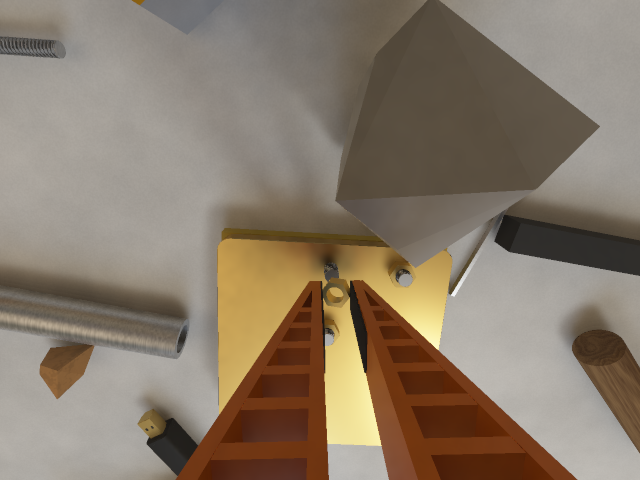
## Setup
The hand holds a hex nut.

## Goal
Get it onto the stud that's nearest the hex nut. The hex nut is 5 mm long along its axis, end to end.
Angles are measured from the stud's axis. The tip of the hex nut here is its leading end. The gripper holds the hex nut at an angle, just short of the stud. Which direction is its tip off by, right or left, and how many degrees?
Right, 16 degrees
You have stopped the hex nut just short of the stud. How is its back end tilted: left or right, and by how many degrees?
Left, 16°
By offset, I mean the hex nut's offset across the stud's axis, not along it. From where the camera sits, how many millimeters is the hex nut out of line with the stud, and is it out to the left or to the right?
1 mm, to the right
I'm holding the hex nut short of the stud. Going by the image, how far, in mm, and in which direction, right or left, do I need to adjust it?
1 mm, left
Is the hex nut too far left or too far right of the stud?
right
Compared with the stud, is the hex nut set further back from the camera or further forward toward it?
Further back
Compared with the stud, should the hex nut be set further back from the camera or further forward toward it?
Further forward
